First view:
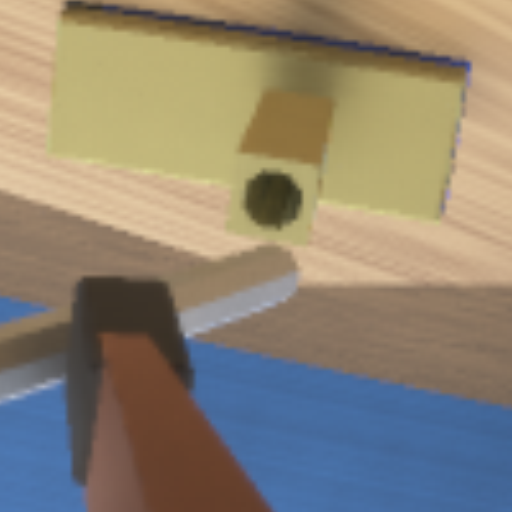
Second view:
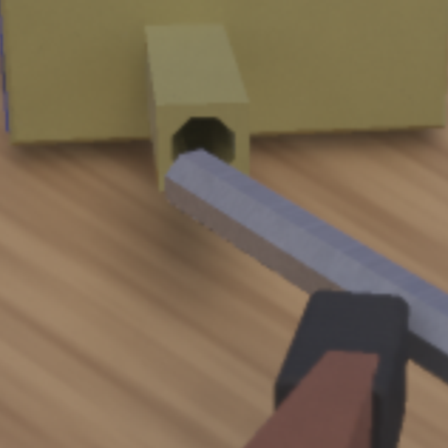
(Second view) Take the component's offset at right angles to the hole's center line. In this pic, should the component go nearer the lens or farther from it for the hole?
Farther

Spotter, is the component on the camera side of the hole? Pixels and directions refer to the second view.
Yes

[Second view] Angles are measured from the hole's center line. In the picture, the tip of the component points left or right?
left

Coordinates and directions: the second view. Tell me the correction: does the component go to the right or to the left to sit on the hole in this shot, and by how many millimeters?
To the right, 2 millimeters

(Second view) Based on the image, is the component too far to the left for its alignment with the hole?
Yes

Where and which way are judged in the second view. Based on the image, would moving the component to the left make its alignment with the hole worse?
Yes

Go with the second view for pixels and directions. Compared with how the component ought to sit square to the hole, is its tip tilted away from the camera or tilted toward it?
Toward it

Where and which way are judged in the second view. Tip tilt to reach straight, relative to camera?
8° away from the camera.
